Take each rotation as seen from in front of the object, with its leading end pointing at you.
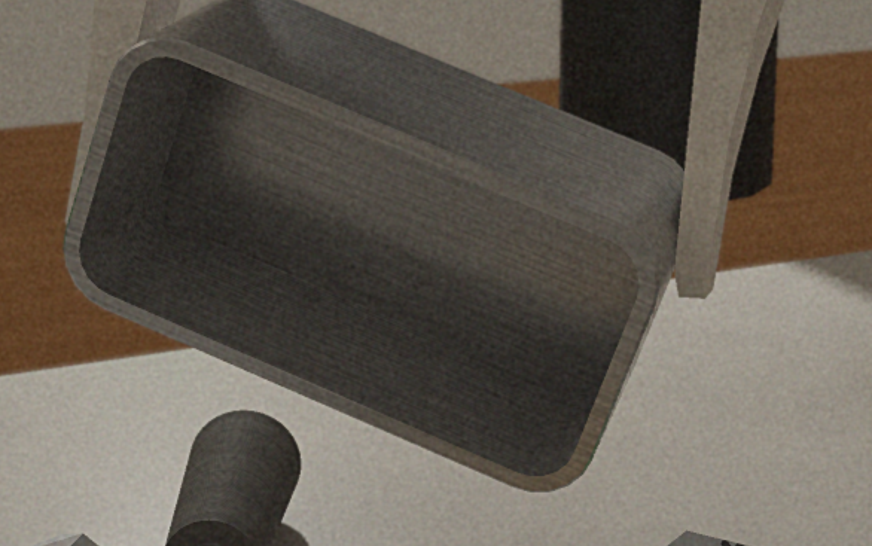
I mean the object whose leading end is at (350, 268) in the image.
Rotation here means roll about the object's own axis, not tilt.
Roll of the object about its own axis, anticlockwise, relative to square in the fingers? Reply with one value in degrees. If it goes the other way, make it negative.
-20
